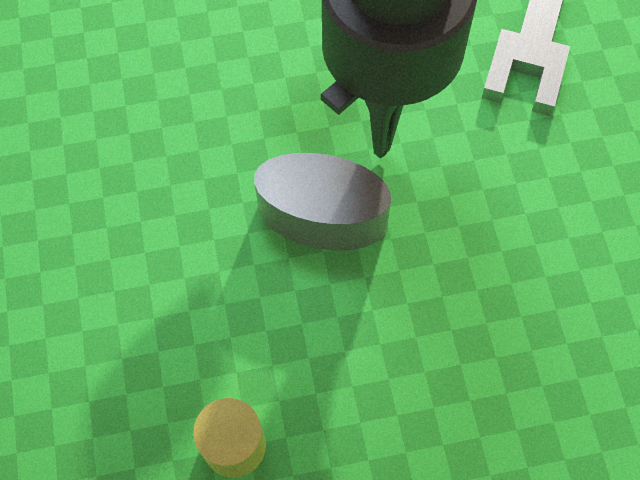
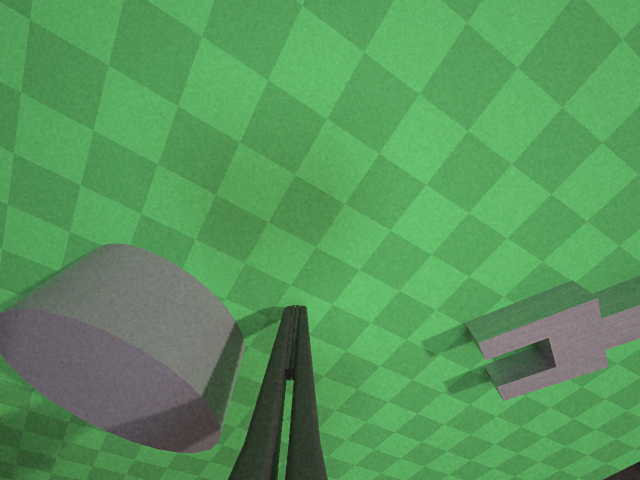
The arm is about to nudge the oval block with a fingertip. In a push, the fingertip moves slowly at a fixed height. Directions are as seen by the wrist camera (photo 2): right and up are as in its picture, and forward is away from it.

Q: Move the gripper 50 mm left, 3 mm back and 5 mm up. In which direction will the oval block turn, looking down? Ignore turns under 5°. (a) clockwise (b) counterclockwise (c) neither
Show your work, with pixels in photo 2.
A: The push goes from (296, 310) to (176, 300).
In photo 2, it goes mostly left.
The center of mass is at (151, 346). Projected to the push's height, it's at (168, 321).
The push's line passes above the center of mass.
Pushing left, above the center of mass, turns it counterclockwise.
Answer: b

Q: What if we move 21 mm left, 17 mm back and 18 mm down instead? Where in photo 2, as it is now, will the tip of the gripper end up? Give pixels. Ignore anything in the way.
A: (234, 370)

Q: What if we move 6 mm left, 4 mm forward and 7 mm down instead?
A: (283, 323)

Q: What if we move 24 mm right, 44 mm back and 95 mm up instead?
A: (371, 0)
